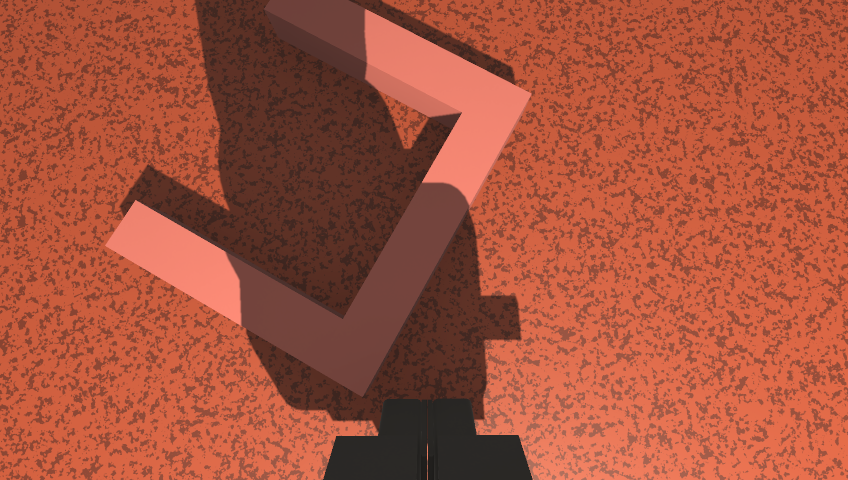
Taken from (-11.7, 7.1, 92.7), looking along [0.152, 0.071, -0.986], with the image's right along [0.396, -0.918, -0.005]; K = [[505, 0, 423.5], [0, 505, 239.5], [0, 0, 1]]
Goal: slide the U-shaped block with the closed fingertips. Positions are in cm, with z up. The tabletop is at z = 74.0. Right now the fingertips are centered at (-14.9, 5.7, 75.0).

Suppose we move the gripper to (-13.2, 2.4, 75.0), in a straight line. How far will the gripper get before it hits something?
All the way
